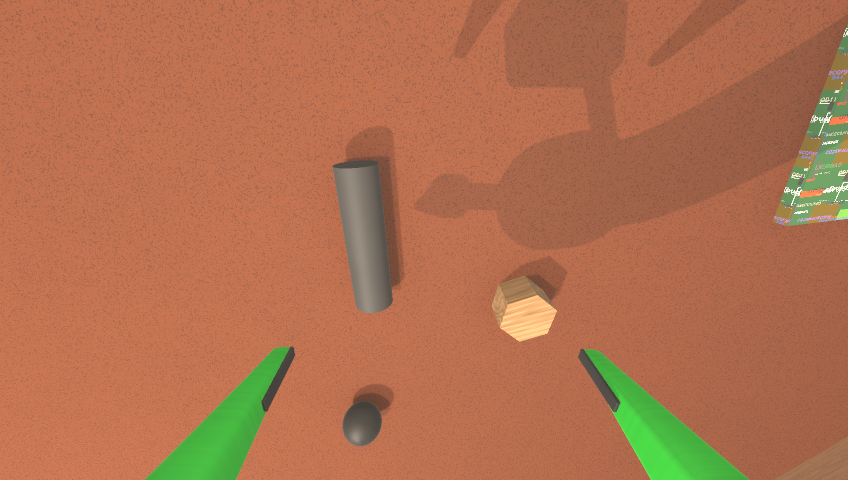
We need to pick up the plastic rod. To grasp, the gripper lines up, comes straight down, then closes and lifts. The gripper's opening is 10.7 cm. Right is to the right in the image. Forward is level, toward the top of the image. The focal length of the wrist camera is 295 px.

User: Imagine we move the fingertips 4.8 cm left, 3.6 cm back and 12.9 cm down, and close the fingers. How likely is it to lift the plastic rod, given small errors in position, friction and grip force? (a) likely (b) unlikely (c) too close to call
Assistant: a
